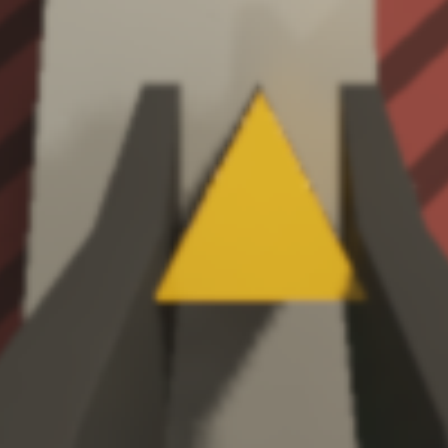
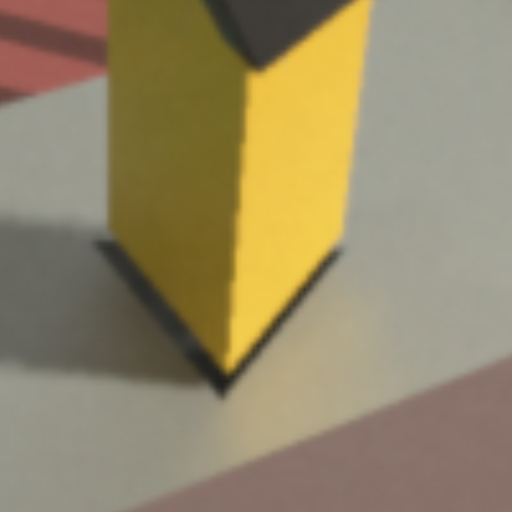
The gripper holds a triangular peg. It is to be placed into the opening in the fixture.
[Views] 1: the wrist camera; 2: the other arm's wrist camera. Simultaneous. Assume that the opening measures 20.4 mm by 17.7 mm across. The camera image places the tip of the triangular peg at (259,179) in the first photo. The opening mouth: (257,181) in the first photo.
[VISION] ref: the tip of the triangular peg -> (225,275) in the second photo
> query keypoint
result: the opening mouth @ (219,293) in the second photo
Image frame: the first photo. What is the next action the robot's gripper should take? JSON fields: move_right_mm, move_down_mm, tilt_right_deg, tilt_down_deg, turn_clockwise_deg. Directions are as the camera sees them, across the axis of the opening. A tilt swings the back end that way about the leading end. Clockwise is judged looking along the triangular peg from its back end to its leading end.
{"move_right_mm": -0.2, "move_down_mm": 0.3, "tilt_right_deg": 0, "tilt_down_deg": 0, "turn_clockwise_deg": 0}
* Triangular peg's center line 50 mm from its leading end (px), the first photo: (260,215)
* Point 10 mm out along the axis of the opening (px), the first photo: (257,186)
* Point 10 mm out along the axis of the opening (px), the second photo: (226,191)
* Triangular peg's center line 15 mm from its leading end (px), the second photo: (236,115)
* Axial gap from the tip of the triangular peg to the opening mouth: 2 mm
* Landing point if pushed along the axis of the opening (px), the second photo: (224,294)
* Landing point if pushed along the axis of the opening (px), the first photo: (259,178)
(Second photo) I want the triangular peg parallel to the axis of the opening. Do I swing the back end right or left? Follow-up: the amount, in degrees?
0°
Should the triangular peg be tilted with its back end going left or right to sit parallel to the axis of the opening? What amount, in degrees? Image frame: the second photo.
0°
